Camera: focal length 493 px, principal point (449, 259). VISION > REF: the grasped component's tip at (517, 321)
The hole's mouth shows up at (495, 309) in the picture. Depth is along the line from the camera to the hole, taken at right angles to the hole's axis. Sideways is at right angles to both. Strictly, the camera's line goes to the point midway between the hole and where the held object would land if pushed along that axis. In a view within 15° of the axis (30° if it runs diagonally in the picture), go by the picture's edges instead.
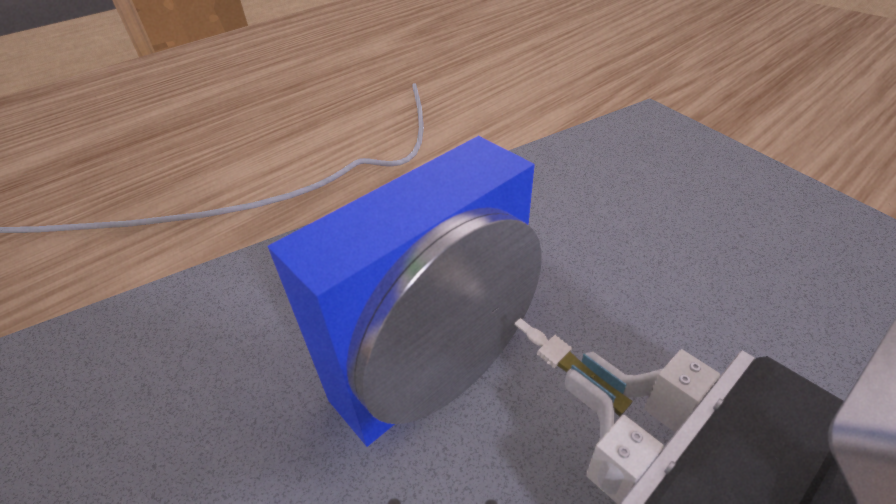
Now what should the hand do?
Tilt the grasped component's tail end 4° towards the camera, pivoting on its leading end. Roll it 2° clockwise, as seen from its tail end. Shift the grasped component 1.8 mm down in the image and 1.4 mm towards the camera. Then guide it straight in.
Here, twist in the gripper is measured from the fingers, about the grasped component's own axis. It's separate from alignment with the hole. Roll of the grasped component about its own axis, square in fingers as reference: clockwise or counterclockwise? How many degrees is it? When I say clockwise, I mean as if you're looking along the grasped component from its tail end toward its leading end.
Can't tell exactly from this view: somewhere between 31° clockwise and 23° counterclockwise. I'd look again from closer, or from another side.
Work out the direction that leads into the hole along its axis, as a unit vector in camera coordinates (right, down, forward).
[-0.68, -0.50, 0.54]
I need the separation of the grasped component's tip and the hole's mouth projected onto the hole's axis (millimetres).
12.1 mm
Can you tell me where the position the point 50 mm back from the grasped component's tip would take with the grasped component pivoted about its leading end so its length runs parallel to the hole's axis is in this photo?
(607, 389)
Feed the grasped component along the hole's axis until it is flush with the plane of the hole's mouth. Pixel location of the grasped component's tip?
(498, 307)
